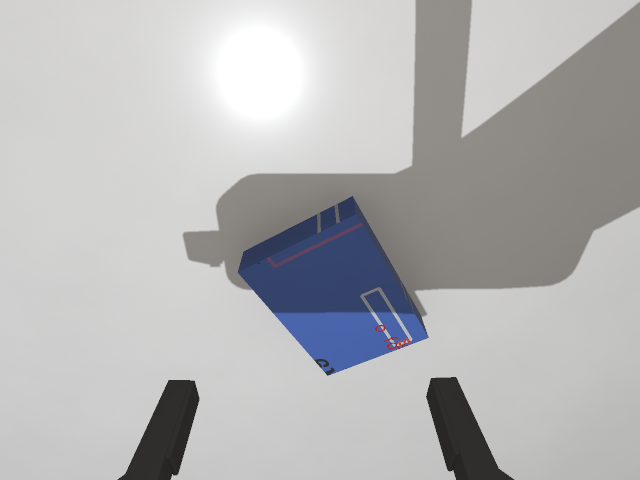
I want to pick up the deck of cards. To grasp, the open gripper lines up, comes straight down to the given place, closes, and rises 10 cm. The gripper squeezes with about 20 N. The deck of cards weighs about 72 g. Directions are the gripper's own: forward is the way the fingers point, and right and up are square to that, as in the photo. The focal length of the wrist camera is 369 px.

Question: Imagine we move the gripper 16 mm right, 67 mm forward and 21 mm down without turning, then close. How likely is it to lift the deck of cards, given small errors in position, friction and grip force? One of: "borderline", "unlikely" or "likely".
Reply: borderline

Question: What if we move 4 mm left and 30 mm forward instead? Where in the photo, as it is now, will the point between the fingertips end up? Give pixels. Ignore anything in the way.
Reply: (302, 323)

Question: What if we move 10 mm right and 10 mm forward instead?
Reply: (340, 363)

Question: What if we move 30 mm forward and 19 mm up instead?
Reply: (313, 286)
